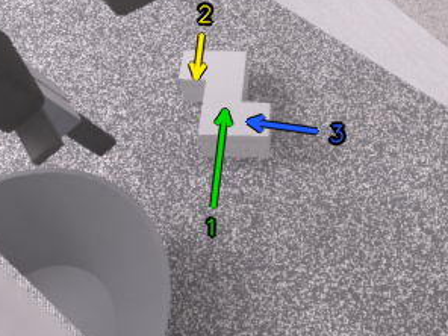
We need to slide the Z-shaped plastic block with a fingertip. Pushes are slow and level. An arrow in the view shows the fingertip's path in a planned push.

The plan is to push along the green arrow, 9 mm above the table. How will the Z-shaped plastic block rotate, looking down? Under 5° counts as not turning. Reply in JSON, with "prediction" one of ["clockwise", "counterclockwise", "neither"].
{"prediction": "neither"}
